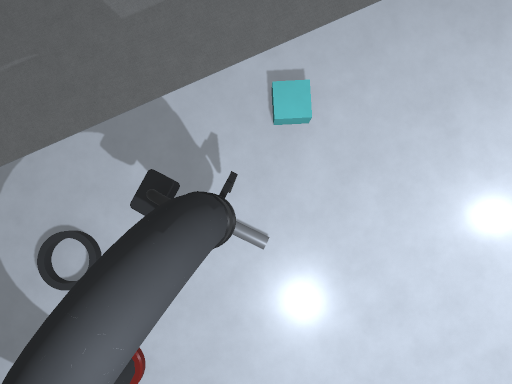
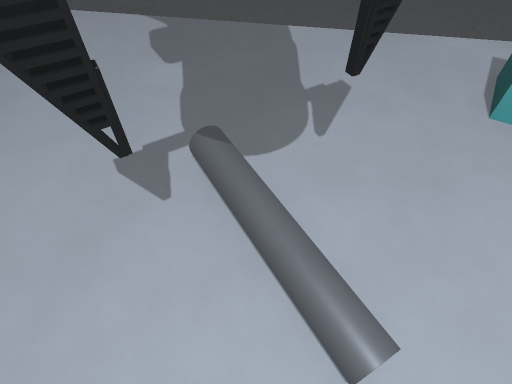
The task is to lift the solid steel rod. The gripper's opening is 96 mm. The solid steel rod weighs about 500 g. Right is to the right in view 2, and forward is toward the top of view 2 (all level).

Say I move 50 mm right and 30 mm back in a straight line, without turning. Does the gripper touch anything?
No
